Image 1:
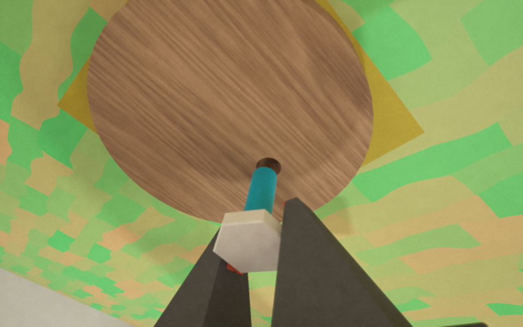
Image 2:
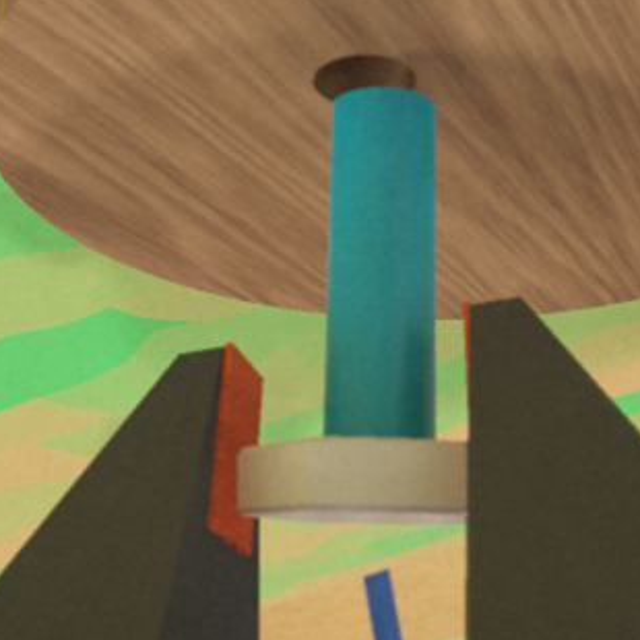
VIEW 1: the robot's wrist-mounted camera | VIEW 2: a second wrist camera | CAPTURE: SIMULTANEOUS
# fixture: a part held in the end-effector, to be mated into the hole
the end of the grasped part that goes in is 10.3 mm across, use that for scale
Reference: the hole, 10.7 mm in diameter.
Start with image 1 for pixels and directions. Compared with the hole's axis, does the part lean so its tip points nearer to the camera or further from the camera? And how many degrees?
further, 7 degrees
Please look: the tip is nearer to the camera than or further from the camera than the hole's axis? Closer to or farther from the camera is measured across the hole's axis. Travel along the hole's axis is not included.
further
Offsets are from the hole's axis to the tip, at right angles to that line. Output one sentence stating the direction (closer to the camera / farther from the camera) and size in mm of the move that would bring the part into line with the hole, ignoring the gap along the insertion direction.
Move it 2 mm closer to the camera.
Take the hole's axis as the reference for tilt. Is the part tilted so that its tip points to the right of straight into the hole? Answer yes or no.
yes
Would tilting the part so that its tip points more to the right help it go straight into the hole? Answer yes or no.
no
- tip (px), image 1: (264, 177)
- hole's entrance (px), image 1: (268, 167)
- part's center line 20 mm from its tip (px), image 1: (258, 208)
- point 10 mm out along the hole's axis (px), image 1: (266, 183)
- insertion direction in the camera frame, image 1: [0.10, -0.64, 0.76]
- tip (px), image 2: (383, 107)
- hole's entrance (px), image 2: (364, 82)
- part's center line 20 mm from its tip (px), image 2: (381, 305)
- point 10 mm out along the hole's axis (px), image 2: (365, 169)
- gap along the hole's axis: 4 mm
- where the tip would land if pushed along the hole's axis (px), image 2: (383, 73)
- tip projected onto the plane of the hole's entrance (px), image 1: (265, 171)
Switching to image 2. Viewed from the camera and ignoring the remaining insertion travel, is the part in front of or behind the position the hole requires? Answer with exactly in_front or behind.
in_front
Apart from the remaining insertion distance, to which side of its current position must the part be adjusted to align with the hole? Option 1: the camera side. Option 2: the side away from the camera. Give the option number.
2
